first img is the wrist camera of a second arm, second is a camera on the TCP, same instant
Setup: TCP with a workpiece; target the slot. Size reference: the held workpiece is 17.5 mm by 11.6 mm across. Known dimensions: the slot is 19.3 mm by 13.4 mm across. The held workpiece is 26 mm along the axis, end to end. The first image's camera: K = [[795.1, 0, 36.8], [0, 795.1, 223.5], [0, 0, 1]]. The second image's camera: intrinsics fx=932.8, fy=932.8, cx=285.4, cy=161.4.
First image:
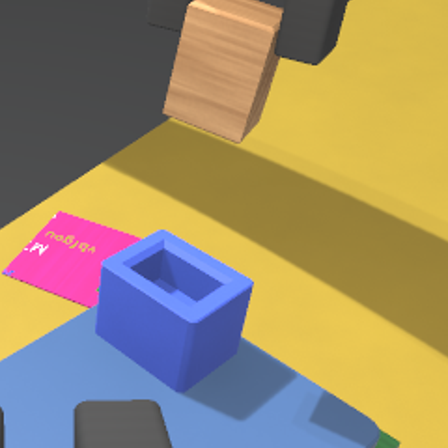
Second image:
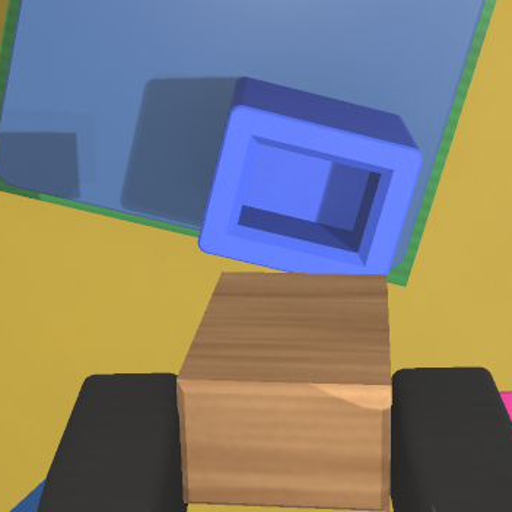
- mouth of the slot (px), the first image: [177, 271]
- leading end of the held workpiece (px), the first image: [210, 120]
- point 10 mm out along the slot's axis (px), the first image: [182, 238]
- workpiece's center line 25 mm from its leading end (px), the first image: [241, 9]
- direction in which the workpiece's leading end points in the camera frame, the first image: [-0.11, 0.78, 0.62]
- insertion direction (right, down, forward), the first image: [-0.03, 0.83, 0.56]
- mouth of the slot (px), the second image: [309, 202]
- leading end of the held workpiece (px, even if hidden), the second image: [304, 320]
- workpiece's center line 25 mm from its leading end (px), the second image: [283, 447]
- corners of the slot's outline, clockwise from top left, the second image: [258, 145], [382, 176], [358, 256], [236, 227]
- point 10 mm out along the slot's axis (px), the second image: [311, 224]
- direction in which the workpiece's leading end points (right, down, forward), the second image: [0.09, -0.25, 0.96]
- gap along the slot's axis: 42 mm
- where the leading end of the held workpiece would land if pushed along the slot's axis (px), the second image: [296, 198]
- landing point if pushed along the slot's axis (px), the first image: [183, 275]
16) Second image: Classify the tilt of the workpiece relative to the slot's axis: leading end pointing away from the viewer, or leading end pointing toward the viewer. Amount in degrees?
away, 1.8 deg
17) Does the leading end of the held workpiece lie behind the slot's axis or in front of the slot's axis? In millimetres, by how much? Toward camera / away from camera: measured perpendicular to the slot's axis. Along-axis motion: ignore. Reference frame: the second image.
in front, 1 mm
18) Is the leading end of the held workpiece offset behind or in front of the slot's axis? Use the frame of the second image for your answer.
in front
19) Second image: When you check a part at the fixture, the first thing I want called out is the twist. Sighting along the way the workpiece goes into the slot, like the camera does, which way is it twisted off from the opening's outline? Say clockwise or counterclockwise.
counterclockwise
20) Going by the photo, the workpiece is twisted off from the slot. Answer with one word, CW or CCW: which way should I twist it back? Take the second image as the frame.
CW
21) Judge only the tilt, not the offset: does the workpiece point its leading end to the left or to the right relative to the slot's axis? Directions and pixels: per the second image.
right
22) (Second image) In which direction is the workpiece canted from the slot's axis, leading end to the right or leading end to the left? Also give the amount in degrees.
right, 5.6 deg
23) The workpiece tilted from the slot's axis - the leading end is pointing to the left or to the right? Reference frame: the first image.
left
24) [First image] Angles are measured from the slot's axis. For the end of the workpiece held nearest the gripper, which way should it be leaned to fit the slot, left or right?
left
